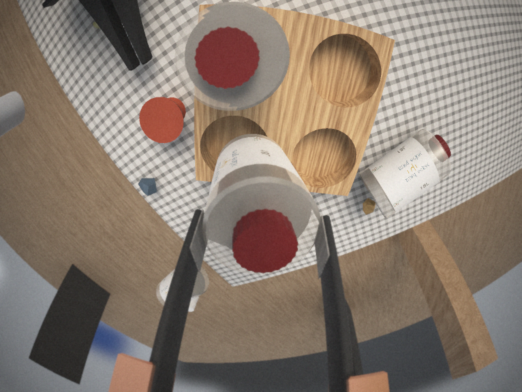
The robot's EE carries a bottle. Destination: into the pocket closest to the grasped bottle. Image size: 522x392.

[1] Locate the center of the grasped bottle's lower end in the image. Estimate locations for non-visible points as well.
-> (251, 167)
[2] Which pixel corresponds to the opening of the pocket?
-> (234, 149)
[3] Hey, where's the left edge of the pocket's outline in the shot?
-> (200, 143)
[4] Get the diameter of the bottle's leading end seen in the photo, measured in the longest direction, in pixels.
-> 65 px
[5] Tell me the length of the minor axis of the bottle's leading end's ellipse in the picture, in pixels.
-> 61 px
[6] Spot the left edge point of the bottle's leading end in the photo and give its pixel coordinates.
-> (219, 163)
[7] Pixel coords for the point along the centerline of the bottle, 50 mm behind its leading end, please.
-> (256, 193)
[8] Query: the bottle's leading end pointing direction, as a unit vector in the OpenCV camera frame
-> [-0.09, -0.46, 0.88]
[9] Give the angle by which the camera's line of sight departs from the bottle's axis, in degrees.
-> 21°
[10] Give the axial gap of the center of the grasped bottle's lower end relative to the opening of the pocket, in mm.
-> 23.3 mm
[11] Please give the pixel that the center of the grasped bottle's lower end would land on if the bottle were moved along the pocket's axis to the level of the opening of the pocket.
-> (252, 155)
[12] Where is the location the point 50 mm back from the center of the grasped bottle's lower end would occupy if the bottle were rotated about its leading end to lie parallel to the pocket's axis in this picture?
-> (248, 203)
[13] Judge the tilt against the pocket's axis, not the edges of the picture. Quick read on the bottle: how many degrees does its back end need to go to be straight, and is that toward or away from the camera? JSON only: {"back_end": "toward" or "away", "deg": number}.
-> {"back_end": "away", "deg": 10}
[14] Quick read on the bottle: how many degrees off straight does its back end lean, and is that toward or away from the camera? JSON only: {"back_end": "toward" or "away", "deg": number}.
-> {"back_end": "toward", "deg": 10}
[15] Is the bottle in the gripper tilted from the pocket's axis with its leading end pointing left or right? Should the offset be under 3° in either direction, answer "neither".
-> left
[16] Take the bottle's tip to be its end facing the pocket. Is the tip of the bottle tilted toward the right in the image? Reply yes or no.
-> no
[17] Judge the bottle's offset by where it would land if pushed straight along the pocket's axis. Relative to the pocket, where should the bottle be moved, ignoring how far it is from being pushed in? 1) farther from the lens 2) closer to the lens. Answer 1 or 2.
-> 2
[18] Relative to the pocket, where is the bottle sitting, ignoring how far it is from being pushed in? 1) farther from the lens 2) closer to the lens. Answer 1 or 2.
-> 1
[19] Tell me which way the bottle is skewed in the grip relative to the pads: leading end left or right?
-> left
